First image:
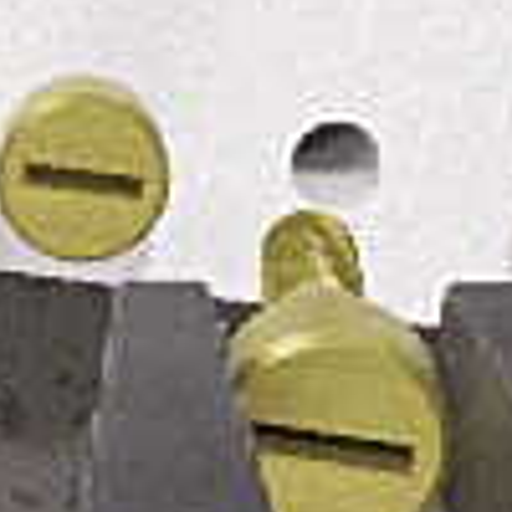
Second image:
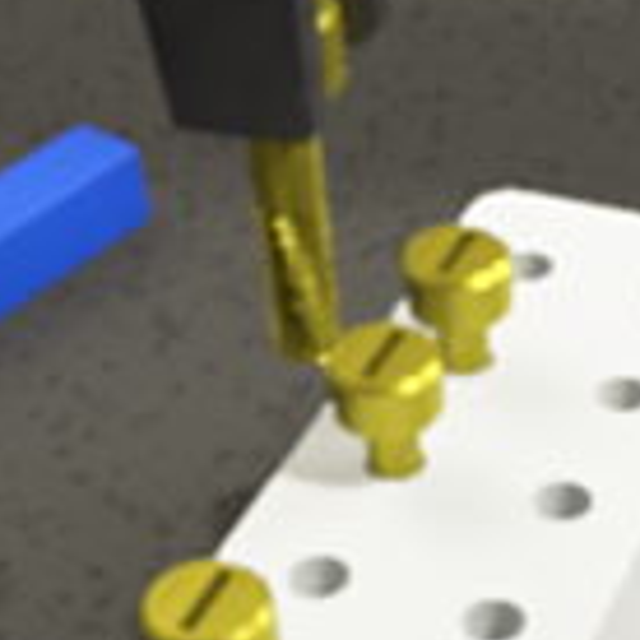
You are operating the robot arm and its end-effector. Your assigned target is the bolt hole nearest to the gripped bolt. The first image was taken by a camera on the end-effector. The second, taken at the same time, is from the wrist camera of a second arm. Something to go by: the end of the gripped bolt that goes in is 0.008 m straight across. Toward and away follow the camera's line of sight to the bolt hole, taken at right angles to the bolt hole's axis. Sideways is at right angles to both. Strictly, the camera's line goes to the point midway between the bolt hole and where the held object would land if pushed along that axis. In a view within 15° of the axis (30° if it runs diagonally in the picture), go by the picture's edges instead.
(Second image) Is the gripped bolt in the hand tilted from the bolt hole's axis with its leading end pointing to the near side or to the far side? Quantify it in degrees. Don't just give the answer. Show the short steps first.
If it were straight, the gripped bolt would be seen about 55° from end-on
It's seen about 59° from end-on
Its rear end leans 59 - 55 = 4° to the far side, so its leading end points to the near side
Answer: 4 deg to the near side
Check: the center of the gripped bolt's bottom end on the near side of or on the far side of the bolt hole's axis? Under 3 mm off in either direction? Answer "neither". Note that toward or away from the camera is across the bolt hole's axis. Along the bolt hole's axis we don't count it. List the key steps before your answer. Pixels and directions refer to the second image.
The second image: leading end at (309, 347), bolt hole at (318, 576)
The first image: leading end at (308, 253), bolt hole at (336, 164)
Let g be the gap along the axis, d the offset away from the second image's camera, and s the offset to the right in the second image
s ≈ 3.4 mm
In the second image it looks 26.4 mm out along the axis: 0.74 g + 0.67 d - 0.01 s = 26.4
In the first image it looks -5.1 mm across the axis (right is positive): -1.0 d + 0.05 s = -5.1
Solving: g = 31.0 mm, d = 5.3 mm
Answer: Far side
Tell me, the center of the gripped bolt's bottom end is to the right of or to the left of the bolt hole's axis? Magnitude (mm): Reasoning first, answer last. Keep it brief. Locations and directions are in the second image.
Leading end at (309, 347), bolt hole at (318, 576)
Gap along the axis ≈ 30.7 mm
Pushed straight in, it lands at (340, 545)
Its miss has a component of 26.5 px right
Scale that way ≈ 7.78 px/mm
Offset = 26.5 / 7.78 = 3.4 mm
Answer: 3.4 mm right
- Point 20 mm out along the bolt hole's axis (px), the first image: (366, 226)
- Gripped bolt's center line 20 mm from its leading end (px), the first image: (319, 340)
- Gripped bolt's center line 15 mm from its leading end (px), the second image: (293, 228)
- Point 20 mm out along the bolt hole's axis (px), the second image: (297, 452)
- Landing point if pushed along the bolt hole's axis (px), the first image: (269, 155)
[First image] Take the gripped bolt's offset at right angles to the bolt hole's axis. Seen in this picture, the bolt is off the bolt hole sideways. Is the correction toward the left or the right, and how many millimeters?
Toward the right, 5.3 mm
